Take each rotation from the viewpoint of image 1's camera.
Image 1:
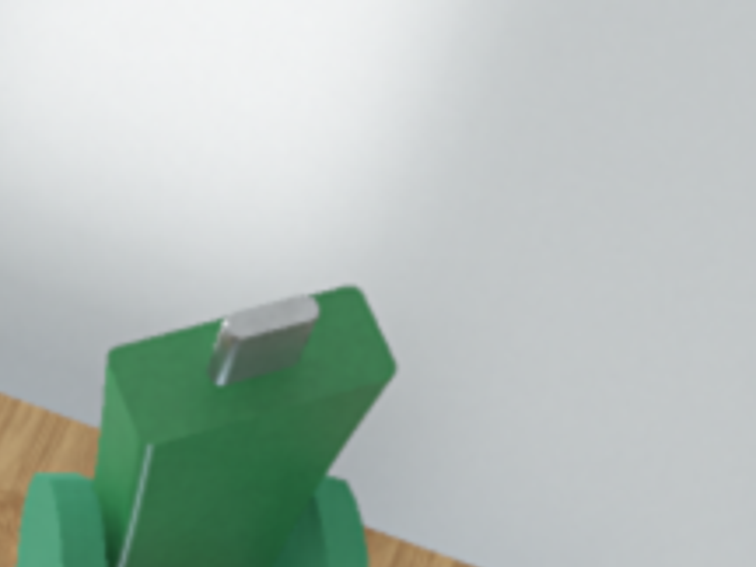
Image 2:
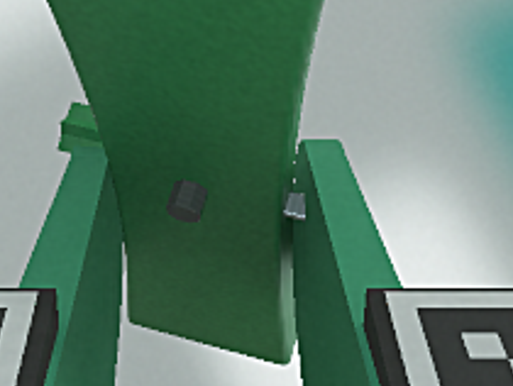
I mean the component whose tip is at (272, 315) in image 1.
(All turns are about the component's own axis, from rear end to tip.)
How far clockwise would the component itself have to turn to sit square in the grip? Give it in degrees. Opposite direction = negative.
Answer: 16

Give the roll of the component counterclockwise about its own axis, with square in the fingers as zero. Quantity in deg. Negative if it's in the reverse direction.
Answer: 16
